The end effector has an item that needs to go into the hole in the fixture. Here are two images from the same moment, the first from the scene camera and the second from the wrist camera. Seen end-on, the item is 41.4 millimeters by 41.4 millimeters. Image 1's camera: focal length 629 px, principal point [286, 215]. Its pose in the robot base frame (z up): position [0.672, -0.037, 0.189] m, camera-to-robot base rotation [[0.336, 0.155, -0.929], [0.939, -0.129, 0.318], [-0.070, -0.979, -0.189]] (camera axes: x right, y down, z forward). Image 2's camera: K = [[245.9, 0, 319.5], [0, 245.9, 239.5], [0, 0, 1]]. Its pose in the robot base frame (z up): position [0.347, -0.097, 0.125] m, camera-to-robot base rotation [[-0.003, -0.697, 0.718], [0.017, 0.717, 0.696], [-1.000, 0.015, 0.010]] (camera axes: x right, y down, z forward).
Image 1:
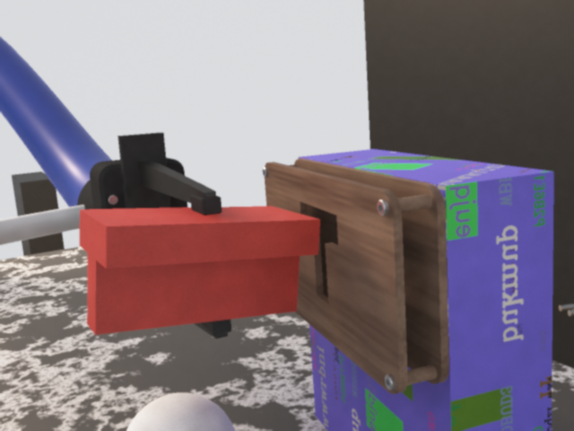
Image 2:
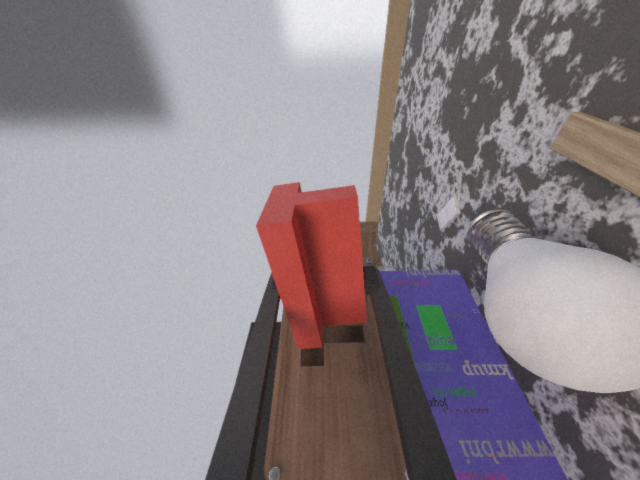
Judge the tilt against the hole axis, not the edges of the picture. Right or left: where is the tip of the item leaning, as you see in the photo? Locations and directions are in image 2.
right
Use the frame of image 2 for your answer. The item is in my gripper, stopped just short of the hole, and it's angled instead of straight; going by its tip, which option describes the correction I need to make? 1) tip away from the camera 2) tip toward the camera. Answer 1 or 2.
1
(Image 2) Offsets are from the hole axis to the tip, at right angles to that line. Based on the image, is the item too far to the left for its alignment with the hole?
Yes
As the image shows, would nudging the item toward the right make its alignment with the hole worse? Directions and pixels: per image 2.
No
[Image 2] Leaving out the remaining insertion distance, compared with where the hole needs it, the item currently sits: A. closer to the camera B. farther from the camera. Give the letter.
B
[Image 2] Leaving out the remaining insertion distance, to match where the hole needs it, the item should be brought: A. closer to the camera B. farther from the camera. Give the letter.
A
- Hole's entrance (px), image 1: [319, 254]
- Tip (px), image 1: [291, 260]
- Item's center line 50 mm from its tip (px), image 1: [180, 267]
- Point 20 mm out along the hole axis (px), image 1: [277, 261]
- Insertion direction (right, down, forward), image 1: [0.94, -0.13, 0.32]
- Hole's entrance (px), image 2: [333, 332]
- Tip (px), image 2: [332, 316]
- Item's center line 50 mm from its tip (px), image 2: [321, 255]
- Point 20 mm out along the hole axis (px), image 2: [333, 317]
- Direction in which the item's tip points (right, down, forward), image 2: [0.15, 0.82, 0.55]
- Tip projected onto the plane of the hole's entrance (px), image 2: [332, 327]
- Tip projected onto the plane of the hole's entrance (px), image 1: [323, 255]
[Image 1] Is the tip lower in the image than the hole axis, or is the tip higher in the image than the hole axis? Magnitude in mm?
Lower, 0.5 mm
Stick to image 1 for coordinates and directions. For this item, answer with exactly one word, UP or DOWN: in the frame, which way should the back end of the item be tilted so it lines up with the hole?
DOWN
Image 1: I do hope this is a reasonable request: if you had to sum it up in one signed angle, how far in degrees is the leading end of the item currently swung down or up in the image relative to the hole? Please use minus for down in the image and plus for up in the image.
-5°
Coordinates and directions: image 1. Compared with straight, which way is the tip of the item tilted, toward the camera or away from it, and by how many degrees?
Away from the camera, 12°
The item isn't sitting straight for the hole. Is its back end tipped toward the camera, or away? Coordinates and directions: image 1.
Toward
